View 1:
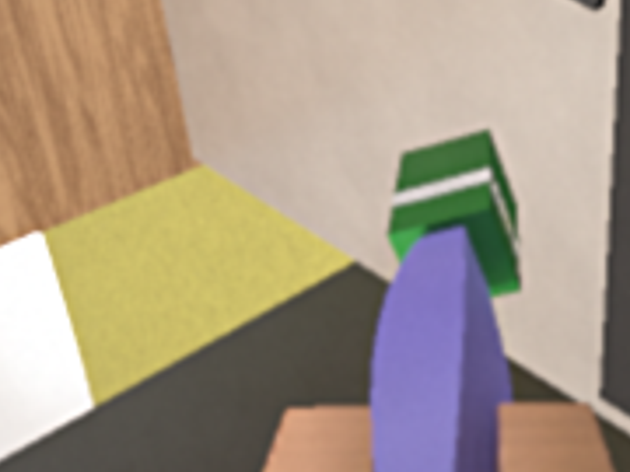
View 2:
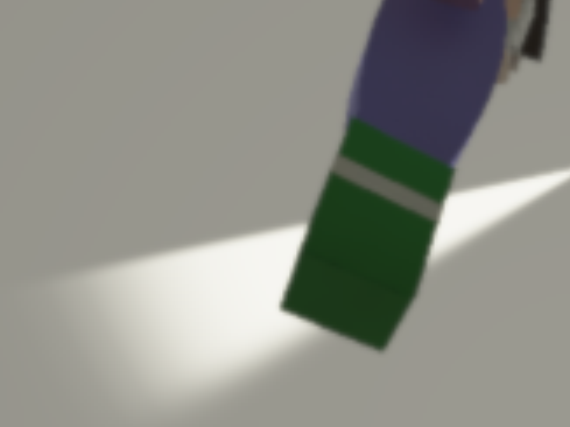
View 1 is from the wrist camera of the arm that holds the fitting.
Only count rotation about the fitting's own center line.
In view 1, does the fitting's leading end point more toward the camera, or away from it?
Away
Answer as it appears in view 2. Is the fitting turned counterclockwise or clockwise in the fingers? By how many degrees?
18 degrees clockwise
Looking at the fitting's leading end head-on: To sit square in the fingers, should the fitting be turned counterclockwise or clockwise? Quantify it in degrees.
18 degrees counterclockwise
